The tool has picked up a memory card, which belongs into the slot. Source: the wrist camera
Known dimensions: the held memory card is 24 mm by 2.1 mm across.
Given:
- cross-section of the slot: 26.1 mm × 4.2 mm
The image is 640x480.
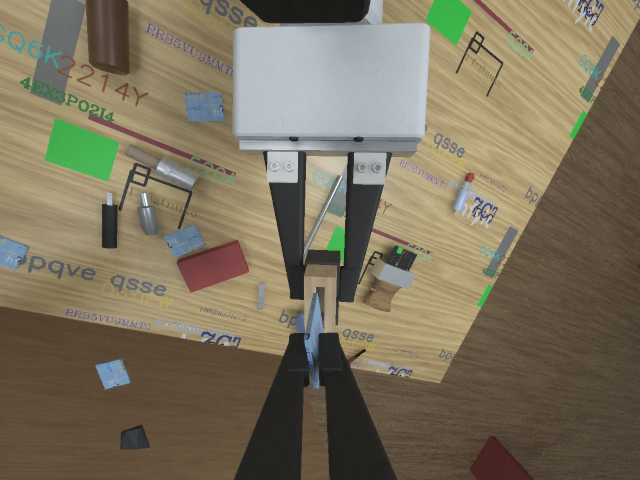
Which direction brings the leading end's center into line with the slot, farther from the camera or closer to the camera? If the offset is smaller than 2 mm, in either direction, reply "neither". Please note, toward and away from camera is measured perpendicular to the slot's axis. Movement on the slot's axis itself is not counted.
farther
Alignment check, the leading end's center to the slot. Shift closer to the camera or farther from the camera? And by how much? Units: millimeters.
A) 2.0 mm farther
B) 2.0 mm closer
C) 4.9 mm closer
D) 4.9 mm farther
D
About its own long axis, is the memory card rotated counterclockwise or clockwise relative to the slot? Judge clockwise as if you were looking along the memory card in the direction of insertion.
counterclockwise
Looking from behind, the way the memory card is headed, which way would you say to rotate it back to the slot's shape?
Clockwise.
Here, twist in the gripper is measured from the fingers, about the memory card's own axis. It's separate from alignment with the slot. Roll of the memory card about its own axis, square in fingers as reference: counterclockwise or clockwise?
counterclockwise
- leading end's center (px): (318, 314)
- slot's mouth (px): (319, 309)
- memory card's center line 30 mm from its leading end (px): (311, 361)
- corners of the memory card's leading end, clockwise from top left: (313, 292), (317, 292), (324, 334), (320, 334)
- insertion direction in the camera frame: [0.09, -0.36, 0.93]
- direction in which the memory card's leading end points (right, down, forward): [0.09, -0.36, 0.93]
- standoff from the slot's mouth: 11.1 mm
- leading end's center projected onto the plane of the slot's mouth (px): (320, 301)
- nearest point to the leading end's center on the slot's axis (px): (317, 322)
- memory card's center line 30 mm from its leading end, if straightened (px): (311, 361)
